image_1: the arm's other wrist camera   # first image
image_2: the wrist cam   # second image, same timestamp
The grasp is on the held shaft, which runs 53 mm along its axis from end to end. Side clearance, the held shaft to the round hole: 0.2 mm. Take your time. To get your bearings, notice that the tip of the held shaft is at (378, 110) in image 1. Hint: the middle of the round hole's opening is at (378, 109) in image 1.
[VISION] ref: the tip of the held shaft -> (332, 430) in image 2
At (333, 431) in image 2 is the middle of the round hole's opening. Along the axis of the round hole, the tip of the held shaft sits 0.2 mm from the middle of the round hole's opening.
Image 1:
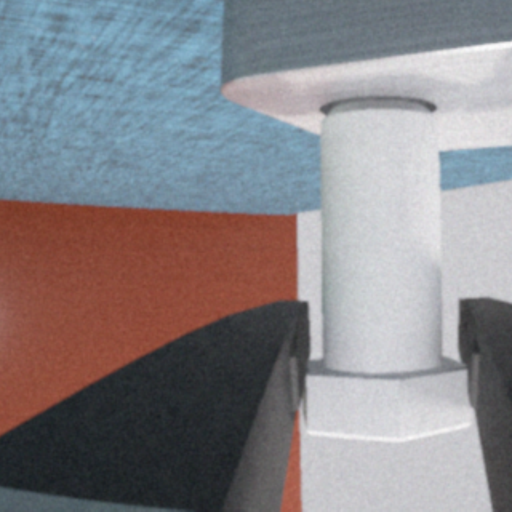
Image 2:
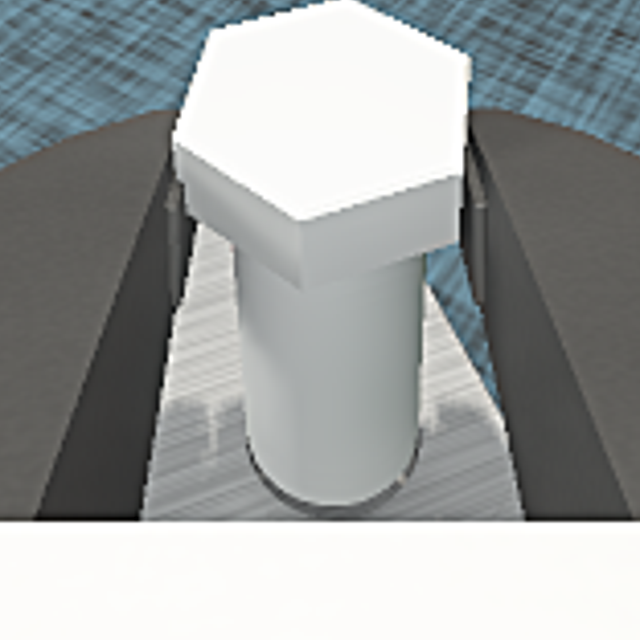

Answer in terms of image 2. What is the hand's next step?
It's lined up and straight, so slide it straight in.
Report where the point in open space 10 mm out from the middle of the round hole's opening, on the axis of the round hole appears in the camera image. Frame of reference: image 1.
(379, 167)
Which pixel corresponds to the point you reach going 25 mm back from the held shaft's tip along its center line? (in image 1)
(381, 258)
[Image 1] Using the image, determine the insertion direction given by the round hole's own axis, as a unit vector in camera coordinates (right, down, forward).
[-0.01, -0.98, 0.19]
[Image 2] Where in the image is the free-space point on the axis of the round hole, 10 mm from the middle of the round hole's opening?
(332, 377)
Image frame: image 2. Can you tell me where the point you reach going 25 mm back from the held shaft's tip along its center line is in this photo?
(329, 287)
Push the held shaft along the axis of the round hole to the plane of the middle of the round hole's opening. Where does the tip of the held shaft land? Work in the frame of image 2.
(332, 431)
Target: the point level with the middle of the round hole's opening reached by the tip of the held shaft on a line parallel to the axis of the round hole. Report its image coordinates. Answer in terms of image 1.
(378, 109)
